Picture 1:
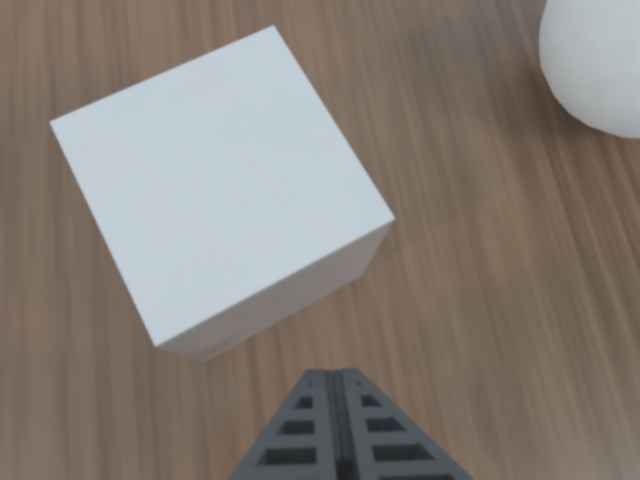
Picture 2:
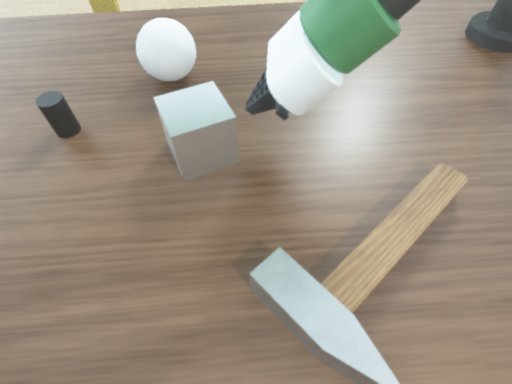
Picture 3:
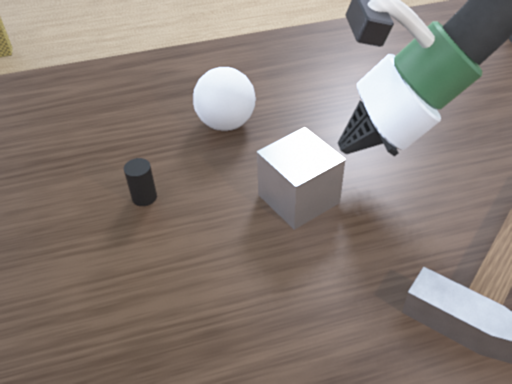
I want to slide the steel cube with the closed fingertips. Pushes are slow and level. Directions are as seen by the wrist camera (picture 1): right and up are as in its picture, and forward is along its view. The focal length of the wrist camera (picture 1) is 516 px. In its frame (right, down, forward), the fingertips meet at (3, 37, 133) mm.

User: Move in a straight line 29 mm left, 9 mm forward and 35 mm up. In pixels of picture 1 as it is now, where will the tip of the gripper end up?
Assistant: (223, 246)

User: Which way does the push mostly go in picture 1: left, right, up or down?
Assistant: up

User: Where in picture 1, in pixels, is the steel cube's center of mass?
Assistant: (234, 212)

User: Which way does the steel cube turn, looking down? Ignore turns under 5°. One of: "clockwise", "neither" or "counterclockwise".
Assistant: clockwise
